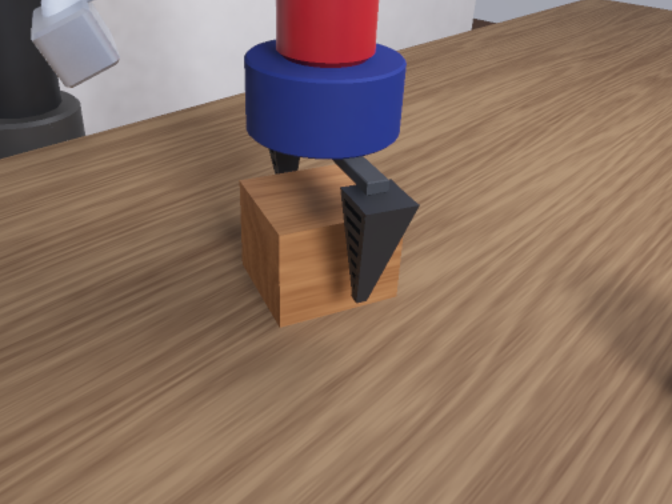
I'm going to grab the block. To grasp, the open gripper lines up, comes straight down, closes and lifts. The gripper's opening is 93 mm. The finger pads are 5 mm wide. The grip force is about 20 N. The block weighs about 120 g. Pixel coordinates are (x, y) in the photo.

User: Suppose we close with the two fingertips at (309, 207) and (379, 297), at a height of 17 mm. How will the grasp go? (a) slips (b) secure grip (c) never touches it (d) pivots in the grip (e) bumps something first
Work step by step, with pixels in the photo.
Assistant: Way in: clear.
The fingers overlap it by 35 mm from their tips.
Width at the pads: 58 mm
Once gripped, the pads press on it head-on.
Weight: about 120 g
Center of mass: (318, 238), 14 mm horizontally from the middle of where it's gripped
The pads can hold that.
Answer: b
